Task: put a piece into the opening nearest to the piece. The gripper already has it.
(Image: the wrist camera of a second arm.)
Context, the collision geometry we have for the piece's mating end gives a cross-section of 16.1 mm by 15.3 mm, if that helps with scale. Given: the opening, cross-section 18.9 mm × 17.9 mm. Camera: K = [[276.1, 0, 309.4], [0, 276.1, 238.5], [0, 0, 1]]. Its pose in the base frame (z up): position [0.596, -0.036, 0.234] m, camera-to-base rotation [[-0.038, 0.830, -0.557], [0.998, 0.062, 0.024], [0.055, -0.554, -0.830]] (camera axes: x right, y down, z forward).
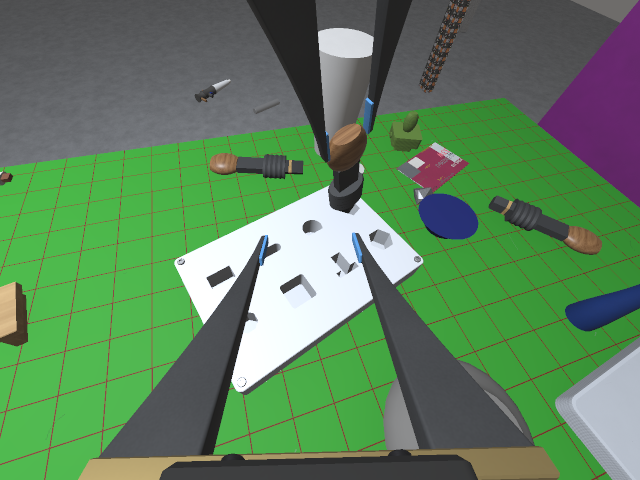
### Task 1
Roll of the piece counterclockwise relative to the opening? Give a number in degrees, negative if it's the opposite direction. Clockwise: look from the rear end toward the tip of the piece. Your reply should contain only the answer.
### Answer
0

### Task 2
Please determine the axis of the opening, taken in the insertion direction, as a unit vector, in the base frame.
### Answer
[0.00, 0.00, -1.00]

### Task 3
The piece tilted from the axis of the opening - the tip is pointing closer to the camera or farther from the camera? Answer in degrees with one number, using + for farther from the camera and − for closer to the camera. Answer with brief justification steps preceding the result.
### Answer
If it were straight, the piece would be seen about 42° from end-on
It's seen about 25° from end-on
Its rear end leans 42 - 25 = 17° closer to the camera, so its tip points farther from the camera
Answer: 17

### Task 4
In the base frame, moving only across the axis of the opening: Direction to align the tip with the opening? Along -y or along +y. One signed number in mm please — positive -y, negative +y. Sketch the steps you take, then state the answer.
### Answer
Move right ≈ 4.7 mm, along [0.23, 0.97, 0.00]
Move farther from the camera ≈ 5.9 mm, along [-0.97, 0.23, 0.00]
y: 4.7 × 0.97 + 5.9 × 0.23 = 5.9 mm
Answer: -5.9

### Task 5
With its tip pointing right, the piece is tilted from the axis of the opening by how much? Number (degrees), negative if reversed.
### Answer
5

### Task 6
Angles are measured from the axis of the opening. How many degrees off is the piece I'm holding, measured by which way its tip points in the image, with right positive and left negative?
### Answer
5°

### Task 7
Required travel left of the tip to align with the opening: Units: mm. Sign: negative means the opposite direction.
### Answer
-4.7

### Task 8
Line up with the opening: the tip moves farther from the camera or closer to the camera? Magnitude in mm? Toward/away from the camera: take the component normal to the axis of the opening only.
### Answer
5.9 mm farther

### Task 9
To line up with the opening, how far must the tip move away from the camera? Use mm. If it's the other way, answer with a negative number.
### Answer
5.9

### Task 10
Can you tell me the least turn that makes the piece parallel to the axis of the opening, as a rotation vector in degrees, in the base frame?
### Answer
[-9, -16, 0]
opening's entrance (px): (350, 207)
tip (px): (345, 206)
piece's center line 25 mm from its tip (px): (345, 194)
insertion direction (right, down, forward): [-0.05, 0.55, 0.83]
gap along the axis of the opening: 7.2 mm
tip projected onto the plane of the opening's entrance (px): (344, 211)
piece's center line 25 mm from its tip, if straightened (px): (350, 188)
